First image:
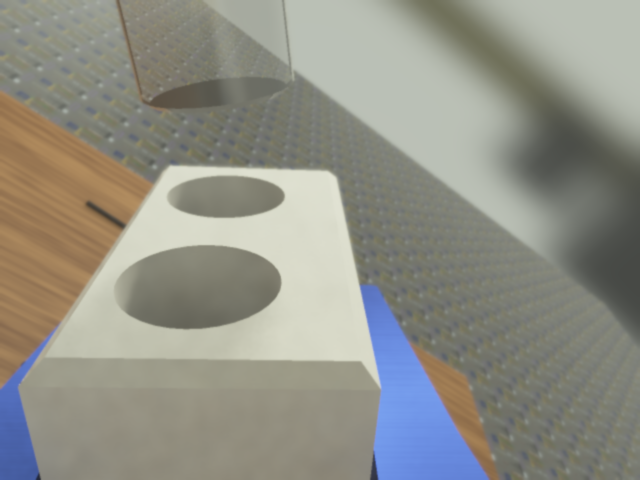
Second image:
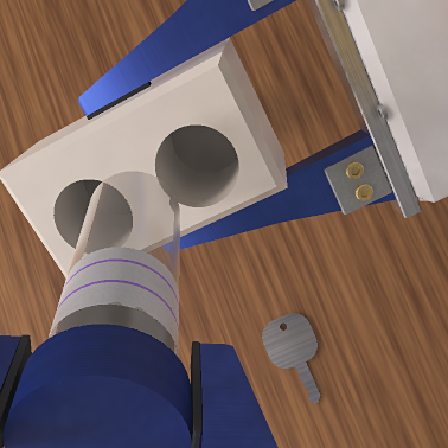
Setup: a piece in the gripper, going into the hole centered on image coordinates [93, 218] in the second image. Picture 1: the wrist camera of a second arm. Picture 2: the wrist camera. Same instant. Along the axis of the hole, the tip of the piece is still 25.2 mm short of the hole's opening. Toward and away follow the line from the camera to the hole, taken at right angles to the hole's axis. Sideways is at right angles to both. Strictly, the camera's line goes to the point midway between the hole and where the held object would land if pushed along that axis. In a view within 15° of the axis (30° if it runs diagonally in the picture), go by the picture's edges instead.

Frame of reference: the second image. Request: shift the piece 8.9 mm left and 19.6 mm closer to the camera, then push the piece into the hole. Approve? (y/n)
No. That move goes the wrong way. Tilt the piece's rear end 8.4° left, pivoting on its tip. Shift the piece 8.9 mm left and 19.6 mm farther from the camera. Then guide it straight in.
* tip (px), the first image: (219, 93)
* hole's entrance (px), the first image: (226, 194)
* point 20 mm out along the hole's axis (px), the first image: (224, 98)
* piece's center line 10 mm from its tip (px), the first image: (207, 24)
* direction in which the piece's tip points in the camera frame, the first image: [0.09, 0.87, 0.49]
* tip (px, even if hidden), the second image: (135, 212)
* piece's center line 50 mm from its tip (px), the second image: (117, 324)
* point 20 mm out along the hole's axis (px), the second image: (75, 243)
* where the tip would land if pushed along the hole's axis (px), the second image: (150, 183)
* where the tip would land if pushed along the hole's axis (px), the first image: (223, 239)

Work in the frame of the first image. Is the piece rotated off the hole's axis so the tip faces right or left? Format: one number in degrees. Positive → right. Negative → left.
+8.2

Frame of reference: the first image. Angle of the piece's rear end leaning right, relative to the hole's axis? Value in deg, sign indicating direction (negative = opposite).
-8.2

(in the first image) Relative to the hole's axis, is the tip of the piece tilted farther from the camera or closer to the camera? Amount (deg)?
farther, 2.0°
